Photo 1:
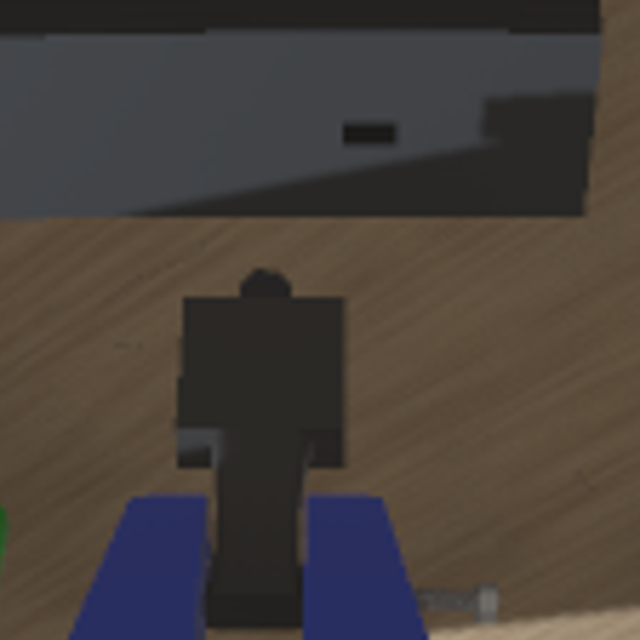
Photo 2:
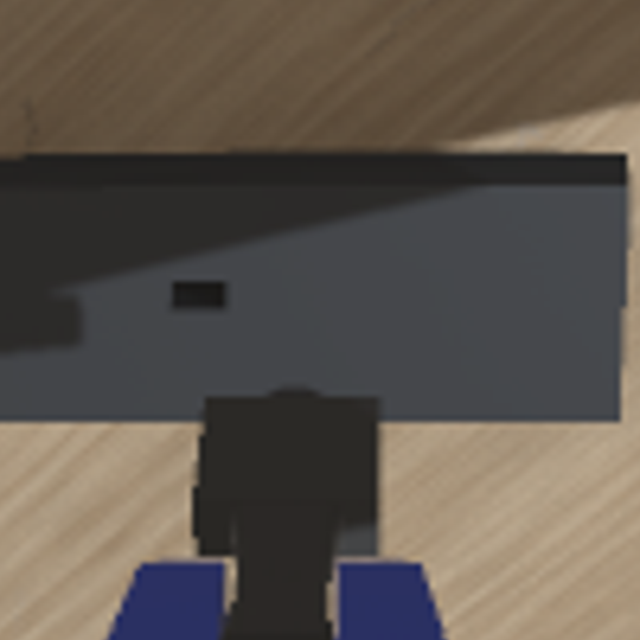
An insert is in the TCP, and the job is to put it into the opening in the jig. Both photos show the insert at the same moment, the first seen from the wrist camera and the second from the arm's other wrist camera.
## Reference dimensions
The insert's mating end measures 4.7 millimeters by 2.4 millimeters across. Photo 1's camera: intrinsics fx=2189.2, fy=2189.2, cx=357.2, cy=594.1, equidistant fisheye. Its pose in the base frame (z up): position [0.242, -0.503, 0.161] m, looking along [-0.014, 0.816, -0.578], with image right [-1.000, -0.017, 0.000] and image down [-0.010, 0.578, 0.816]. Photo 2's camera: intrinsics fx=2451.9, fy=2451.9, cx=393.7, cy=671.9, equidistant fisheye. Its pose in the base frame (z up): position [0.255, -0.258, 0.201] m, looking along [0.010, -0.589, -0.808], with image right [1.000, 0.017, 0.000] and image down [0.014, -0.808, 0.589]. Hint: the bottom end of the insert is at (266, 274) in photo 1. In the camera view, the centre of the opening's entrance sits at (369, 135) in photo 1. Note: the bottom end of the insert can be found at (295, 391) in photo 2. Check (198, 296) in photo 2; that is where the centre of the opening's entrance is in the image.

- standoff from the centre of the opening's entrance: 18.2 mm
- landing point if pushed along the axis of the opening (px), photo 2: (302, 292)
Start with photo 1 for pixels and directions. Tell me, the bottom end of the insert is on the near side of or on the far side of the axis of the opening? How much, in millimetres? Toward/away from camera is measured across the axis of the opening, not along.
far side, 0.6 mm
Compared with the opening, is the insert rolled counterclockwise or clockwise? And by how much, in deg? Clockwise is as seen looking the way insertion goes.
Hard to tell from this view: probably between 11° clockwise and 22° counterclockwise. A closer look or another angle would help.
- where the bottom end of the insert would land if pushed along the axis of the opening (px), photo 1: (272, 138)
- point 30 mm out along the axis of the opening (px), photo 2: (172, 470)
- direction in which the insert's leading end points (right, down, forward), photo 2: [0.00, -0.60, 0.80]
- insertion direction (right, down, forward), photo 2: [0.00, -0.59, 0.81]
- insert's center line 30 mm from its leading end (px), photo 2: (281, 598)
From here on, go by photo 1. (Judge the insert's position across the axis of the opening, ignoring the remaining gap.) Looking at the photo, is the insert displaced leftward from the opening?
Yes
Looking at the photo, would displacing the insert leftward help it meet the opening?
No
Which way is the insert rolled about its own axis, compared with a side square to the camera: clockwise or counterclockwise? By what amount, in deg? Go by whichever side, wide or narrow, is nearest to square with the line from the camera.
Can't tell exactly from this view: probably between 16° clockwise and 22° counterclockwise. A closer look or another angle would help.
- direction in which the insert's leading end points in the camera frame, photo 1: [0.00, -0.81, 0.59]
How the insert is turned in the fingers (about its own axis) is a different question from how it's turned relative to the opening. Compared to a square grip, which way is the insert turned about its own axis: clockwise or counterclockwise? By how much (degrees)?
Hard to tell from this view: probably between 16° clockwise and 17° counterclockwise. I'd look again from closer, or from another side.
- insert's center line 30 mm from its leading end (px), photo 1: (257, 535)
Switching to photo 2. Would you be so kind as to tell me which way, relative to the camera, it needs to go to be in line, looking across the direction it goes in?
Away from the camera
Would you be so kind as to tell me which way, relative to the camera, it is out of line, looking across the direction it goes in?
Toward the camera
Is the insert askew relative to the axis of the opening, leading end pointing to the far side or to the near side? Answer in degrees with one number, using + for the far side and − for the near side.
-1
